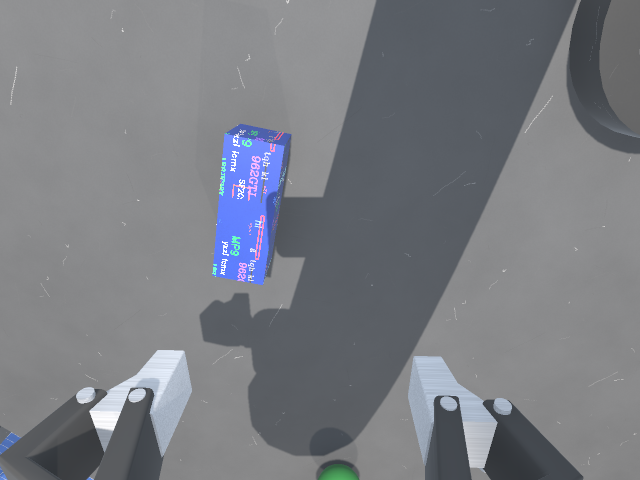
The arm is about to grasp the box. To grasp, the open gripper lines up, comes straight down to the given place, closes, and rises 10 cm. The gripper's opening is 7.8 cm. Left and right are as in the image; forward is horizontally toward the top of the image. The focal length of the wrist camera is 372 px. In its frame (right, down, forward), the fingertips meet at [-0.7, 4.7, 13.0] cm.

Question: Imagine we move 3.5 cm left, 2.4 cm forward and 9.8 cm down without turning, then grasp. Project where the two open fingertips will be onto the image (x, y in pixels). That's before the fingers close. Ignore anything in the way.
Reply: [181, 210] and [319, 212]

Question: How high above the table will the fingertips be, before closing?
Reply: 2.2 cm

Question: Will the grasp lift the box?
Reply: Yes
